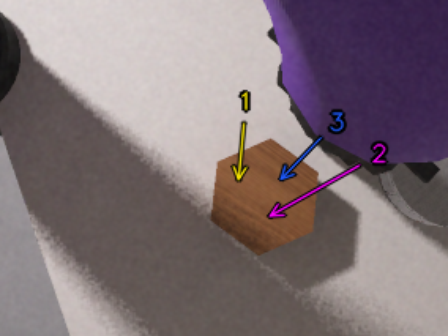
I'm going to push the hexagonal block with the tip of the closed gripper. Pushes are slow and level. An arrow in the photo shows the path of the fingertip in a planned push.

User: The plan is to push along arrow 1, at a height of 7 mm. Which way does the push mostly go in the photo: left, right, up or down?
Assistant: down

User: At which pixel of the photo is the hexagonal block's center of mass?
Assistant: (264, 197)

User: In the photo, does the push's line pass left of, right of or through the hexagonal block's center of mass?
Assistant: Left of it

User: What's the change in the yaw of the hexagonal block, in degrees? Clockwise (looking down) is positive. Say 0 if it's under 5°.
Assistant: -18
